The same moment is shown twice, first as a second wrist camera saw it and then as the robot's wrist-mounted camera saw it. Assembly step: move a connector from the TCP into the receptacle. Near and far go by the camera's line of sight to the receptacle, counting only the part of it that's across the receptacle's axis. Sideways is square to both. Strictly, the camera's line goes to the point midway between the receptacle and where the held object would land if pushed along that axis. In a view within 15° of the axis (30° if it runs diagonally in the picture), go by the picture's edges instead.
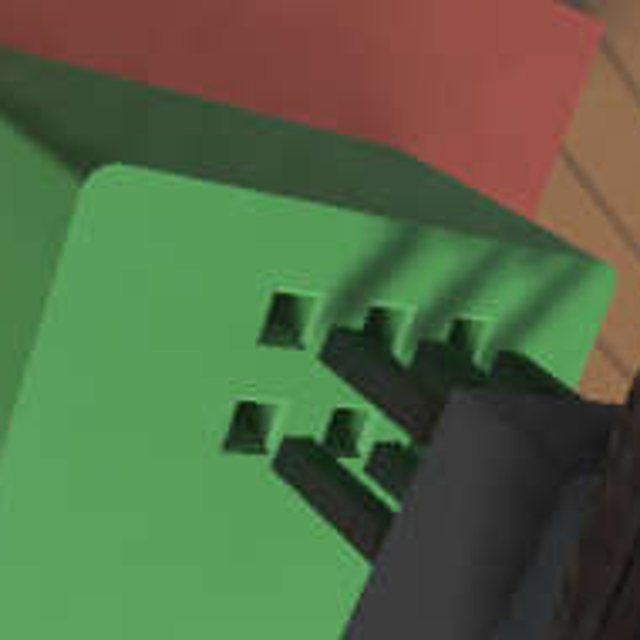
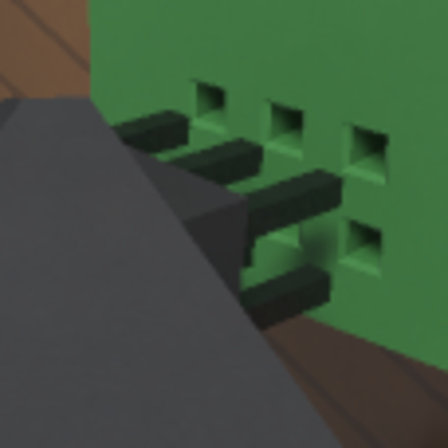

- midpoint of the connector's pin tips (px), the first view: [403, 406]
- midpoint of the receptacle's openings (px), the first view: [367, 381]
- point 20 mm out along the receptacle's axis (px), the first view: [478, 467]
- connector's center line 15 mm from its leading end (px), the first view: [495, 481]
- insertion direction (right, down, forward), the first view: [-0.66, -0.40, 0.64]
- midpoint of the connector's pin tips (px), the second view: [247, 202]
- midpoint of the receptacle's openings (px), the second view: [281, 174]
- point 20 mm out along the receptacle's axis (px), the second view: [173, 225]
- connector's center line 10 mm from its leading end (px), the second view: [188, 222]
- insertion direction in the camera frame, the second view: [0.72, -0.31, 0.63]
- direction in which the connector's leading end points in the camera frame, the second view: [0.76, -0.24, 0.61]
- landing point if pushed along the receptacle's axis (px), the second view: [287, 182]
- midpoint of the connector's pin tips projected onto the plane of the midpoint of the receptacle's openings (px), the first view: [362, 374]
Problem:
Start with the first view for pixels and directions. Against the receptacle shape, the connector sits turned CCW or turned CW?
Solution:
CW
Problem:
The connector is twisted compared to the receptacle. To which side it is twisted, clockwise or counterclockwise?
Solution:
Clockwise
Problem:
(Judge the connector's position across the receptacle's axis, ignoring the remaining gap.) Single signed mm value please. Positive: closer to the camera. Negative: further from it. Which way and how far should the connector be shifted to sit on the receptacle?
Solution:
-1.3
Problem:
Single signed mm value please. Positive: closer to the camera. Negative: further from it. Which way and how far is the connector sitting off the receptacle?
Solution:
1.3
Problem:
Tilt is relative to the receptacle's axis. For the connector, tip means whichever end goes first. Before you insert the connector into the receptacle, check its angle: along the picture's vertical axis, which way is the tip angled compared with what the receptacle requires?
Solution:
Up
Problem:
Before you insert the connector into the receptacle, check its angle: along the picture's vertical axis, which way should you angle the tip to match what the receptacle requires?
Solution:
Down
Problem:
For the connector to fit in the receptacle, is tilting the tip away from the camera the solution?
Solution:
Yes
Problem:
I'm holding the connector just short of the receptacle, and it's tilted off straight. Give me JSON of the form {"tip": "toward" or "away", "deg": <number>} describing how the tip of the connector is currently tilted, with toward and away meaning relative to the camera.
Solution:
{"tip": "toward", "deg": 5}
